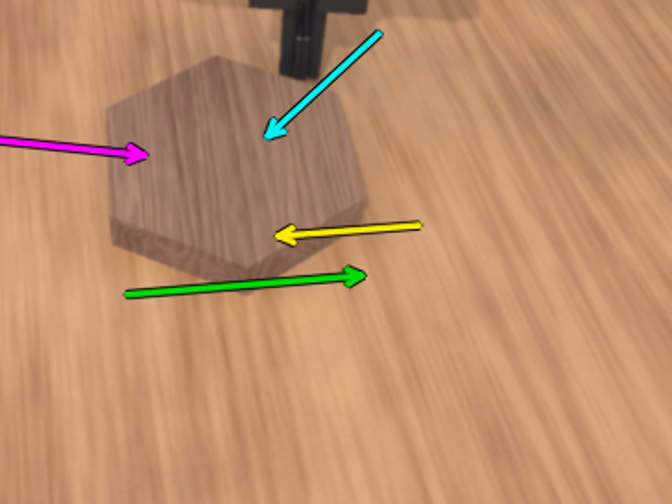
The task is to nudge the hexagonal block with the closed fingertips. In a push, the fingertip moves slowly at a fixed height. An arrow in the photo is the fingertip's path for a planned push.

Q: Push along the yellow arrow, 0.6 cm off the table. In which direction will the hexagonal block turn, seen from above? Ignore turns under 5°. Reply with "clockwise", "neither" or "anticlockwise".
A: clockwise
